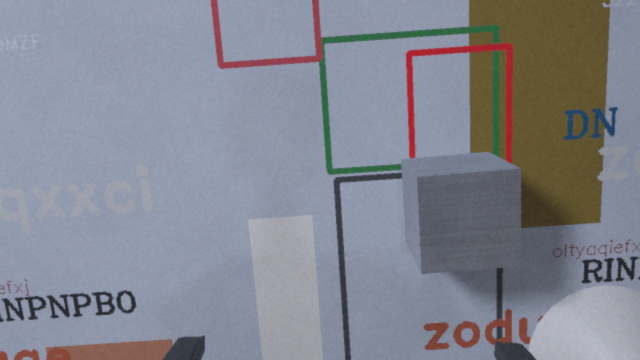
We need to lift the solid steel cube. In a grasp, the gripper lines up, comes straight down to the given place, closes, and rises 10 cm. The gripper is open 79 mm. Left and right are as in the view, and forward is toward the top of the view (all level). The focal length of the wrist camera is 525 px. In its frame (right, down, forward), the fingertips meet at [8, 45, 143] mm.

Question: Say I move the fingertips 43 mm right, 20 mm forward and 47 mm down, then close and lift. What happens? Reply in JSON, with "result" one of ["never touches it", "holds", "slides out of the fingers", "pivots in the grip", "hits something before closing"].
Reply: {"result": "holds"}

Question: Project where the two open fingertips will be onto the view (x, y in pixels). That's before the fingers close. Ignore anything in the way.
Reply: [353, 221] and [576, 226]

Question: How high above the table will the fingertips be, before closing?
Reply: 32 mm

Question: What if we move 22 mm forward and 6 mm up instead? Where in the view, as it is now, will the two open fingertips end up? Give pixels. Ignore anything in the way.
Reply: [196, 274] and [507, 280]
